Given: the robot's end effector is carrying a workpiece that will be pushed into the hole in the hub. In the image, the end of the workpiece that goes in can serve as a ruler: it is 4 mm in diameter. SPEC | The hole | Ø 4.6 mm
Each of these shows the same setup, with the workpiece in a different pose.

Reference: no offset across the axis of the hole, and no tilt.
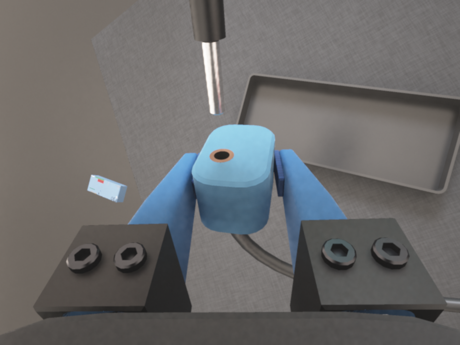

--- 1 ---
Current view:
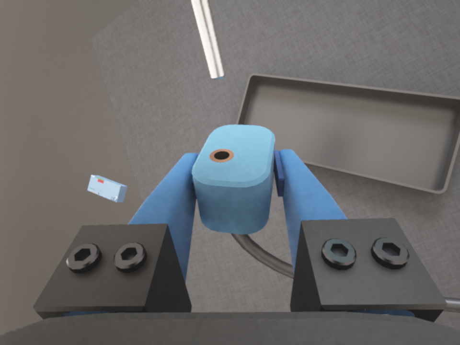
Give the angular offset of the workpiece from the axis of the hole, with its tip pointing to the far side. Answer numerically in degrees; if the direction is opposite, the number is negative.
-6.8

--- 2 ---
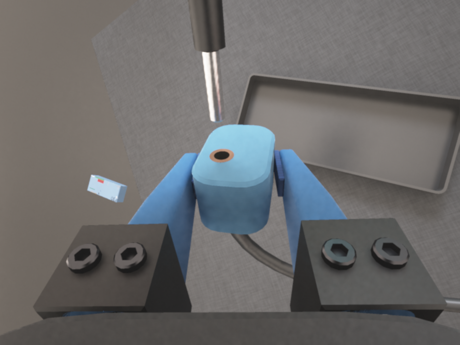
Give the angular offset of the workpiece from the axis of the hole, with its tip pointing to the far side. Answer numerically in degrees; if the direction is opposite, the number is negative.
-0.2
